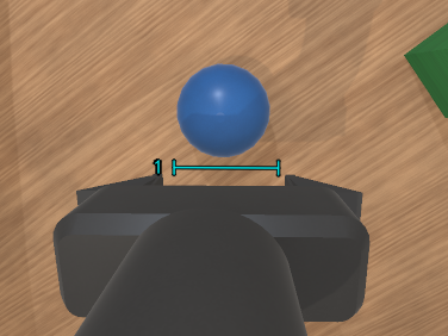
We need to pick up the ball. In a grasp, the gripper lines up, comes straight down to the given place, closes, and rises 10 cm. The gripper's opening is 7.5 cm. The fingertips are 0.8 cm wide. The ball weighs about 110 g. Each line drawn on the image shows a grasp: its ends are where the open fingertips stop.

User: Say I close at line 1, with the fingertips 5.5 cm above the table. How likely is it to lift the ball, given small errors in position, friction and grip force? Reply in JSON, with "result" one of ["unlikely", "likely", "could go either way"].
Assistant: {"result": "unlikely"}
